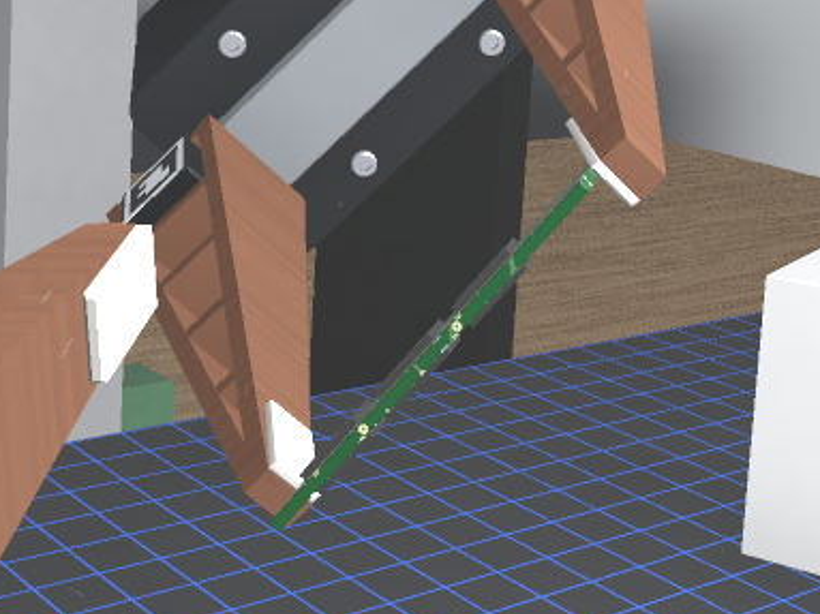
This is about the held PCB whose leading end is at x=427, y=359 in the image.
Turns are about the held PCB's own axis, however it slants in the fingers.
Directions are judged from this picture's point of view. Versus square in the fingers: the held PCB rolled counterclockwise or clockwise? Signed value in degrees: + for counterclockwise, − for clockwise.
5
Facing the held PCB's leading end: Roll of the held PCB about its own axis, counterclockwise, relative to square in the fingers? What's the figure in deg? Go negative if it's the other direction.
5
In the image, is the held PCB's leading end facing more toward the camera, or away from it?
toward
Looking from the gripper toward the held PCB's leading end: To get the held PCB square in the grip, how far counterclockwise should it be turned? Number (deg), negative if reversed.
5
